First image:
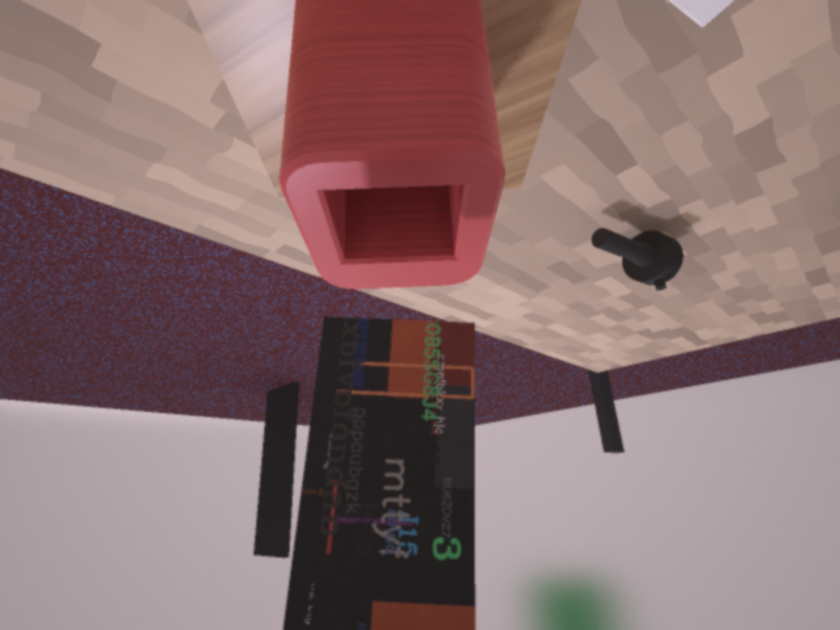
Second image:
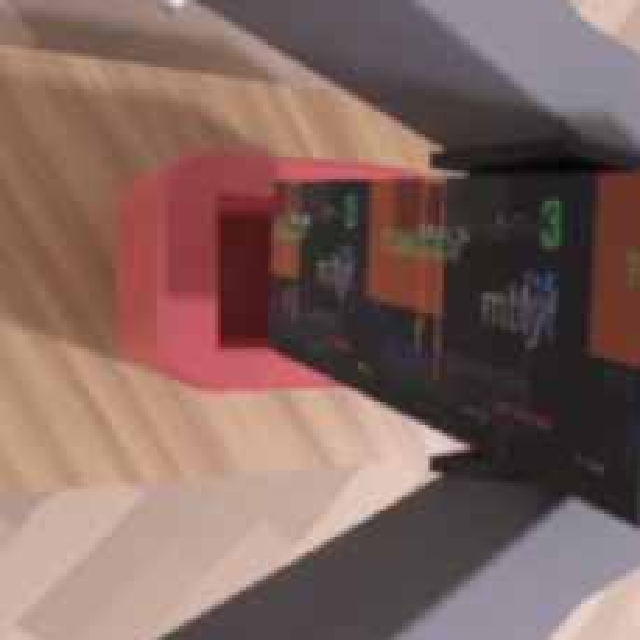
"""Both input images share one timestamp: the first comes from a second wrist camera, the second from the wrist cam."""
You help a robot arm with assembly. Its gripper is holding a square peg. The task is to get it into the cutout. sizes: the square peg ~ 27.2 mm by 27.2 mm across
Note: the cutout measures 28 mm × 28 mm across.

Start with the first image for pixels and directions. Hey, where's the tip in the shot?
(402, 343)

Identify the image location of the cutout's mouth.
(397, 229)

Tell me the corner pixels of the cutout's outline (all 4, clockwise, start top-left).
(322, 193), (464, 187), (454, 258), (344, 262)

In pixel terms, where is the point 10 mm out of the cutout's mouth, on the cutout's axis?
(398, 269)

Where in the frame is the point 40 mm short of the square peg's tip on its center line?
(388, 561)

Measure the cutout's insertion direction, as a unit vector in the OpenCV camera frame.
[-0.04, -0.92, 0.38]

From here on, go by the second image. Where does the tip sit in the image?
(355, 268)

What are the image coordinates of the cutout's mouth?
(298, 273)

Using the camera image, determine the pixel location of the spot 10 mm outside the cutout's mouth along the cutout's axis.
(314, 272)

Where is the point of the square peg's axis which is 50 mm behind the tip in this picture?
(489, 294)

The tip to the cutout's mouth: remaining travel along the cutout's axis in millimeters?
26.2 mm

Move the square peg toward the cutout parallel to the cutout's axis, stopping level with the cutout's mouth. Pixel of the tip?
(309, 272)

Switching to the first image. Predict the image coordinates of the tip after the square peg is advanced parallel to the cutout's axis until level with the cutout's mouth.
(398, 234)

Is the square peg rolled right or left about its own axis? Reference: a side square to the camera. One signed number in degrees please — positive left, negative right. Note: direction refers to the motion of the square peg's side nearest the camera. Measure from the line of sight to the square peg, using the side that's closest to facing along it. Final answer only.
3

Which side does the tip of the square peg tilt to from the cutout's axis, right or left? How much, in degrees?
Right, 5°

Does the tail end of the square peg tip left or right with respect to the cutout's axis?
Left

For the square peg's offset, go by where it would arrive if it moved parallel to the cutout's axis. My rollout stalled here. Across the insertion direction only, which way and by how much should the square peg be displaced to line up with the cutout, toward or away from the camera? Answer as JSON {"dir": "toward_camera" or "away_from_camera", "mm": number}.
{"dir": "toward_camera", "mm": 2.1}

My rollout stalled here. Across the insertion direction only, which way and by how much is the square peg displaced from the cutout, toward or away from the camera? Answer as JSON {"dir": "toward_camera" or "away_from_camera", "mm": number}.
{"dir": "away_from_camera", "mm": 2.1}
